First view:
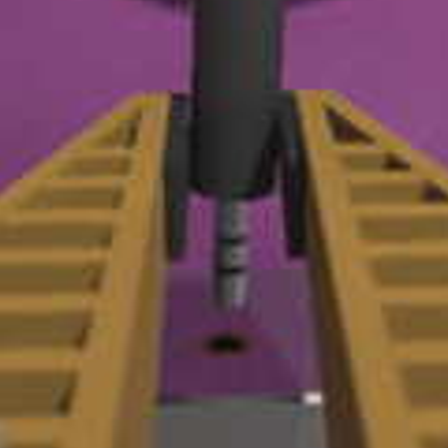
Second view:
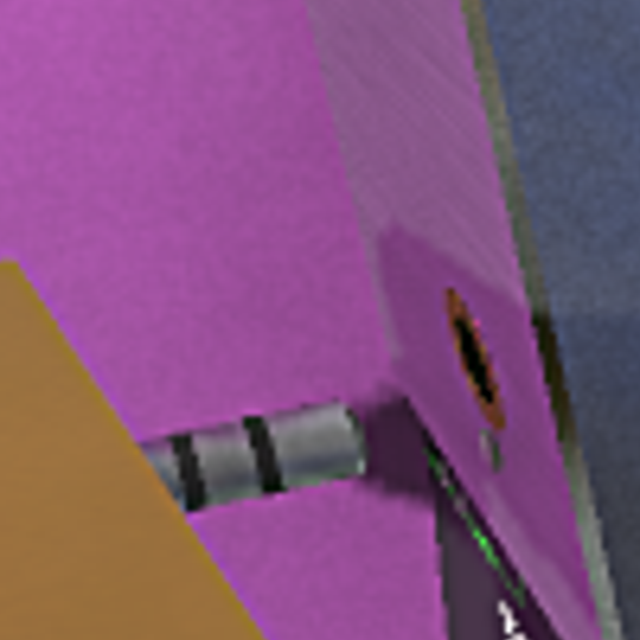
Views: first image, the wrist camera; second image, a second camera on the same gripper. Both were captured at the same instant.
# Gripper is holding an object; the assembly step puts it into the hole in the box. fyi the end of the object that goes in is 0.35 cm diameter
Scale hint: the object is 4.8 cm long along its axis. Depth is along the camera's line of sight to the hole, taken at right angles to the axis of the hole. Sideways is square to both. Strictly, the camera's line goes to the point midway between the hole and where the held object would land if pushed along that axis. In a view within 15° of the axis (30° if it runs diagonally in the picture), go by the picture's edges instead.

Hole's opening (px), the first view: [226, 345]
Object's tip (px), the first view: [227, 304]
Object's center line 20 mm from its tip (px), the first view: [234, 132]
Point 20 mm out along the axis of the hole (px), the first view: [223, 180]
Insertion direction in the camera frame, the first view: [0.02, 0.97, 0.23]
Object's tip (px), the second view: [359, 434]
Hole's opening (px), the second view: [474, 359]
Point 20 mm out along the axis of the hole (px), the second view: [74, 466]
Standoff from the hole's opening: 6.9 mm
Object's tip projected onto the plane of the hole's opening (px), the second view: [503, 396]
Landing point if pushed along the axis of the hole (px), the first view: [228, 361]
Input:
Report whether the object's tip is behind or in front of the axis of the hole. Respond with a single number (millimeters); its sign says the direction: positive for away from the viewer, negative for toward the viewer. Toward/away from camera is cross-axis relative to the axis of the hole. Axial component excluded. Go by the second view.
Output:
-3.4
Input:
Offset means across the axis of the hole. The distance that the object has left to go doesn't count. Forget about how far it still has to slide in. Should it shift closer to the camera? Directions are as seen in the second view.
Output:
No
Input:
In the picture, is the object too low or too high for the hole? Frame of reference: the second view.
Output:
It's too low in the picture.
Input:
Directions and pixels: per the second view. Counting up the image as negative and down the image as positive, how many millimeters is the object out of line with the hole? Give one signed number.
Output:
+1.9 mm
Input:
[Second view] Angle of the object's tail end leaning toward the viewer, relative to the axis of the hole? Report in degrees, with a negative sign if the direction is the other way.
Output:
+2
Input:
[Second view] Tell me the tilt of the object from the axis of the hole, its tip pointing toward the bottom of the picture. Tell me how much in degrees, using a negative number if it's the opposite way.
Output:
+3
